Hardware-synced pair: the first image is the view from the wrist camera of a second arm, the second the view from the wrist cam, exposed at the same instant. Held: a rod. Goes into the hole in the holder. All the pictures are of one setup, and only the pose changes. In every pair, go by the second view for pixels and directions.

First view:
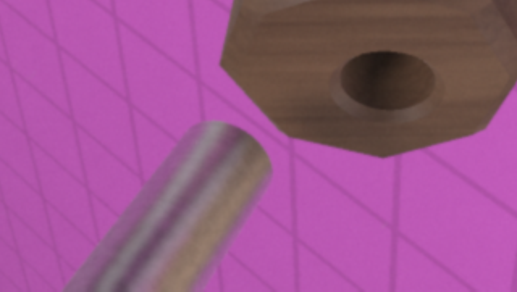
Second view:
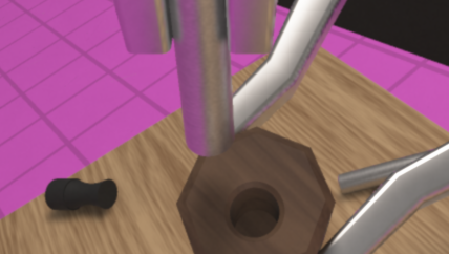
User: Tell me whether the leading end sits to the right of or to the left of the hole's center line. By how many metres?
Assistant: Left, 0.0093 m

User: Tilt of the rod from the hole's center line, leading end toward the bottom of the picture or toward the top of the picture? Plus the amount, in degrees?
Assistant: Down, 21°
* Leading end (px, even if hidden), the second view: (210, 138)

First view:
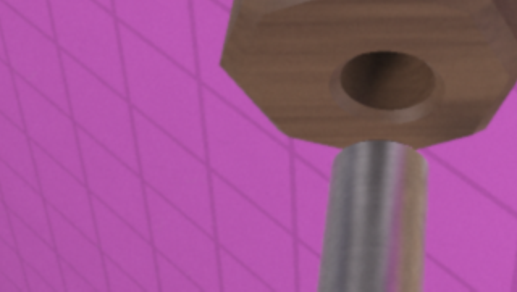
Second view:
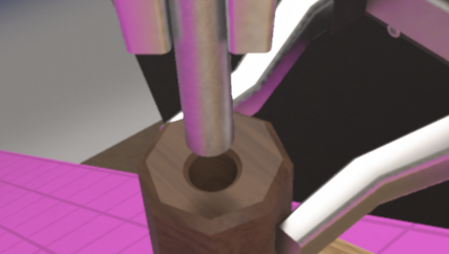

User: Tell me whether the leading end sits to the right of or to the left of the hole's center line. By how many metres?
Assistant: 0.0000 m

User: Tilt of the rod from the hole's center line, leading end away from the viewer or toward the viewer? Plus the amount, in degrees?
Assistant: 0°
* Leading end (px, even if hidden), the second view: (210, 138)

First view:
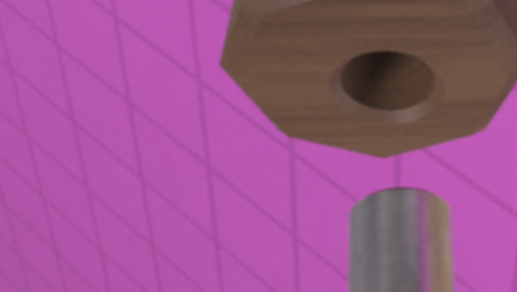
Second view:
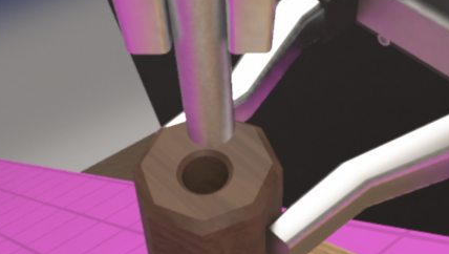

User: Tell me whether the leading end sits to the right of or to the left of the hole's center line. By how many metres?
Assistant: Right, 0.0021 m

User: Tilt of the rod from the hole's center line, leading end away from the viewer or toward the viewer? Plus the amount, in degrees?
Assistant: Away, 6°
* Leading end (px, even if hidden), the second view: (211, 128)
